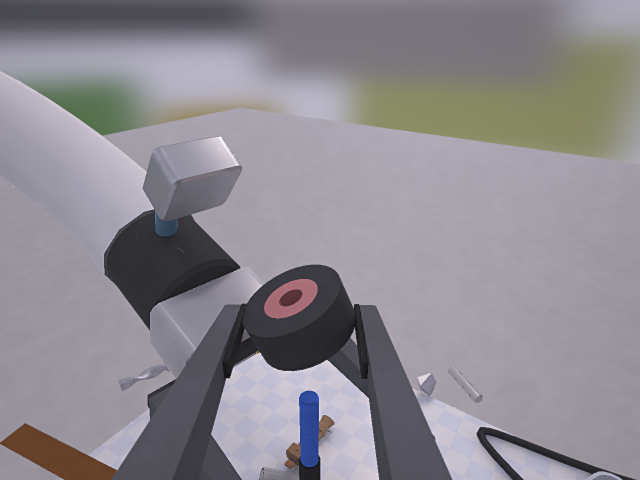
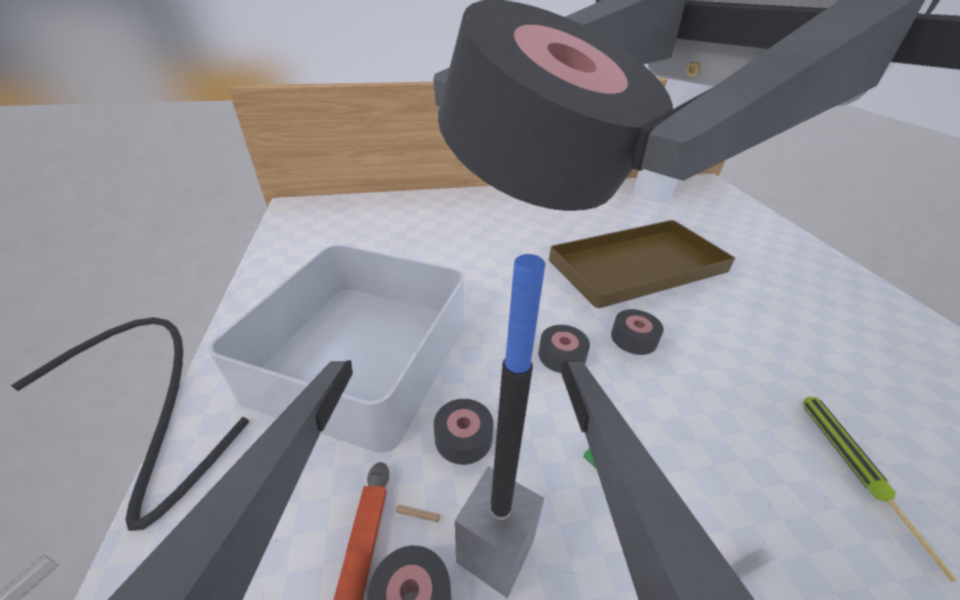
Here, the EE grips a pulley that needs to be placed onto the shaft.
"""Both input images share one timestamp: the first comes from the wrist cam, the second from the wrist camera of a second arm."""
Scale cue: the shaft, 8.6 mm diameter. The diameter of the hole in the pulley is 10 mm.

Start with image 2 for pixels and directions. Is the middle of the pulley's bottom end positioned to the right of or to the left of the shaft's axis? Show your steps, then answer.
Leading end at (530, 145), shaft at (529, 260)
Gap along the axis ≈ 31.9 mm
Pushed straight on, it lands at (518, 267)
Its miss has a component of 10.8 px to the left
Scale that way ≈ 3.73 px/mm
Offset = 10.8 / 3.73 = 2.9 mm
=> Left
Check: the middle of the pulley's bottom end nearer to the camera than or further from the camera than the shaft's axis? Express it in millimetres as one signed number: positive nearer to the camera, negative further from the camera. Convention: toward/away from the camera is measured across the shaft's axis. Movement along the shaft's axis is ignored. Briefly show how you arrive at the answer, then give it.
Image 2: leading end at (530, 145), shaft at (529, 260)
Image 1: leading end at (308, 331), shaft at (308, 397)
Let g be the gap along the axis, d the offset away from image 2's camera, and s the offset to the right in image 2
s ≈ -2.9 mm
In image 2 it looks 24.8 mm out along the axis: 0.84 g + 0.54 d + 0.01 s = 24.8
In image 1 it looks 25.2 mm out along the axis: 0.68 g - 0.6 d - 0.42 s = 25.2
Solving: g = 32.0 mm, d = -3.7 mm
=> 3.7
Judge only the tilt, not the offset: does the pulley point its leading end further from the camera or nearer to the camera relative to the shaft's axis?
Further
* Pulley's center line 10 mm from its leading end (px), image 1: (299, 314)
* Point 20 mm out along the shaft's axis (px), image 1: (308, 361)
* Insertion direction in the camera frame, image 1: [0.00, 0.89, 0.45]
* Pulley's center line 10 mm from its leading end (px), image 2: (550, 102)
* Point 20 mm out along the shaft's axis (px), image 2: (538, 191)
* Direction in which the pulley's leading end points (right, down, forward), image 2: [-0.30, 0.57, 0.76]
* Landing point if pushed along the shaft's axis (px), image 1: (309, 388)
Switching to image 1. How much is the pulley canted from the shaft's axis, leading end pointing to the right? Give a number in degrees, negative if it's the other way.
22
